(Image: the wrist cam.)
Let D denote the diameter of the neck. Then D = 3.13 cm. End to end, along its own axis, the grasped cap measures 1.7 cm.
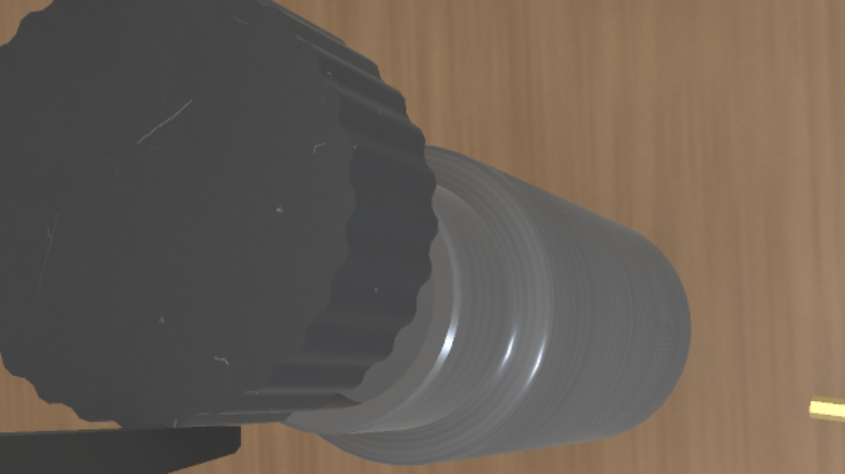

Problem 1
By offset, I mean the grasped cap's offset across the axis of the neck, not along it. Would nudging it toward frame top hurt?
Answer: Yes
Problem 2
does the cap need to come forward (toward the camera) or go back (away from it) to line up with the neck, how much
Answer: back, 2 mm
